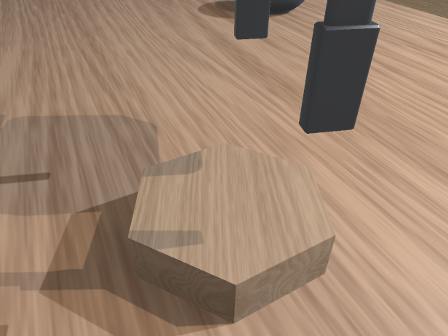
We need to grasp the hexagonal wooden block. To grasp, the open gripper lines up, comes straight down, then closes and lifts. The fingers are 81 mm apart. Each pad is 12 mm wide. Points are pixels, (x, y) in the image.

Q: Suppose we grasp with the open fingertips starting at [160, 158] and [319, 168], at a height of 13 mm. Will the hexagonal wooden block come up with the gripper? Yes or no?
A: No
